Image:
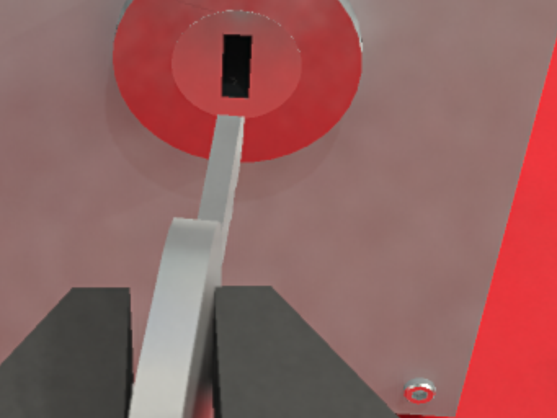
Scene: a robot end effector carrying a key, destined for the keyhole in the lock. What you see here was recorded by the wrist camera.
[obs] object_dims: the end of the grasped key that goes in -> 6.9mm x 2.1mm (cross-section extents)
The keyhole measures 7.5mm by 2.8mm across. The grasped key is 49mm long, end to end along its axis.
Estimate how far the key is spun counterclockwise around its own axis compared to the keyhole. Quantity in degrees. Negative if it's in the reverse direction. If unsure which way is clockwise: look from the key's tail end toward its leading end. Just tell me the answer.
0
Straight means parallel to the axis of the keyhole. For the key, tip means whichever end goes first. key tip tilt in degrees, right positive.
4
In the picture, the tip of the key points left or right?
right
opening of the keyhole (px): (236, 66)
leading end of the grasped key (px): (232, 124)
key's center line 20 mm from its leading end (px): (204, 278)
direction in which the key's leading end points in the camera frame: [0.14, -0.71, 0.70]
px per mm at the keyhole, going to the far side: 8.4
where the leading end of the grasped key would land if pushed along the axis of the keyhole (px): (236, 66)
